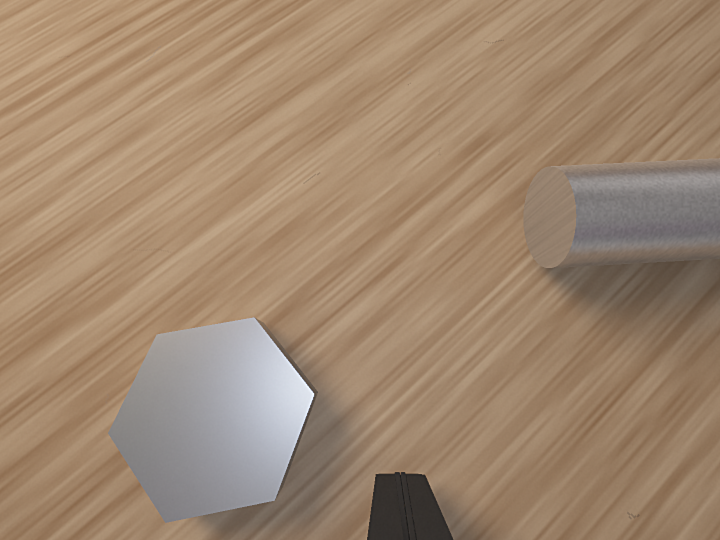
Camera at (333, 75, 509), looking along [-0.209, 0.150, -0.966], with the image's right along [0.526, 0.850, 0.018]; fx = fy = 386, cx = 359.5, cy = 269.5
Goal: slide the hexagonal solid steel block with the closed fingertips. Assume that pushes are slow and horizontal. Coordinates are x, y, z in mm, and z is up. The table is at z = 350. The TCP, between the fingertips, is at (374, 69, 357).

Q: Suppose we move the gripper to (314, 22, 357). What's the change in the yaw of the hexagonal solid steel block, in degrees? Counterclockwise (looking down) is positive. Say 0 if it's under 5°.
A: 0
